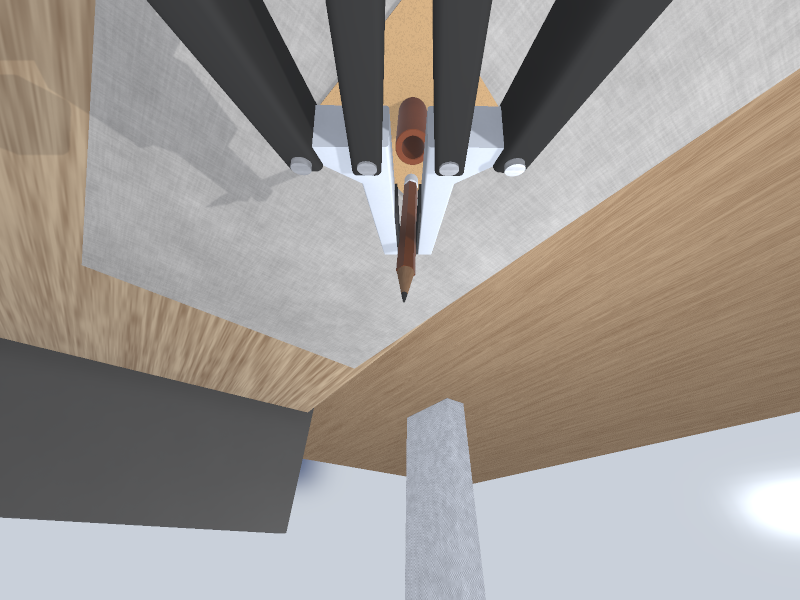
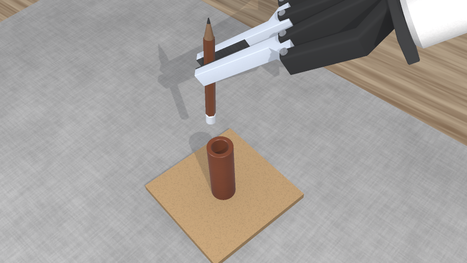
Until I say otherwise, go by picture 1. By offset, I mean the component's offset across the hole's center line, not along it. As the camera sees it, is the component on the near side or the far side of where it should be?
the far side

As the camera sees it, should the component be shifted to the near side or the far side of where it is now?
the near side

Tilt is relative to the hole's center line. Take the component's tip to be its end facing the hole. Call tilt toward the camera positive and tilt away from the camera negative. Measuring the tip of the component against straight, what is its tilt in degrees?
-3°
